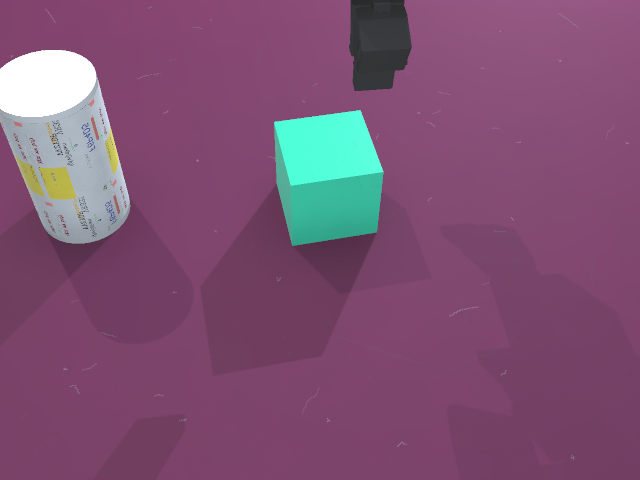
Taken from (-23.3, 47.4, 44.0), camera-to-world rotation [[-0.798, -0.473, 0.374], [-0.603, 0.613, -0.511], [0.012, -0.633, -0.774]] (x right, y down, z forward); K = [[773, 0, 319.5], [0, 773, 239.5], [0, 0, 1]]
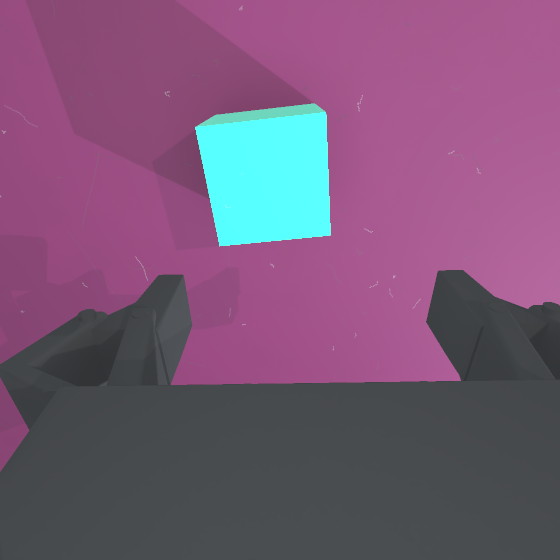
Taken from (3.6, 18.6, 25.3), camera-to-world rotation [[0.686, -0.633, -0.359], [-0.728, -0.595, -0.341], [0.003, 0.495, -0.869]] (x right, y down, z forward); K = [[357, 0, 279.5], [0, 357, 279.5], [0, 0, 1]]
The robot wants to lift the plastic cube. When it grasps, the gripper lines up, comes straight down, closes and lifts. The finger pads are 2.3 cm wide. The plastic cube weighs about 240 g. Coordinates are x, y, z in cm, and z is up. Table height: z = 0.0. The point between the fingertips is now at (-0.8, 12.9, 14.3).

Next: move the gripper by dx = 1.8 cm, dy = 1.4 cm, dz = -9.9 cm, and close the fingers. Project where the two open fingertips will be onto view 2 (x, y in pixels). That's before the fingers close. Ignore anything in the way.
(224, 174) and (379, 171)

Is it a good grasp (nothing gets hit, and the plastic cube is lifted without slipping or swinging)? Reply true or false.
false

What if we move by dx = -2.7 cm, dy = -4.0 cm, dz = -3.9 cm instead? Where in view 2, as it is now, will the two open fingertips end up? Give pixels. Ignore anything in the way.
(237, 335) and (406, 333)

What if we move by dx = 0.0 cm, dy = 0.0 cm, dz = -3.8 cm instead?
(206, 255) and (400, 252)
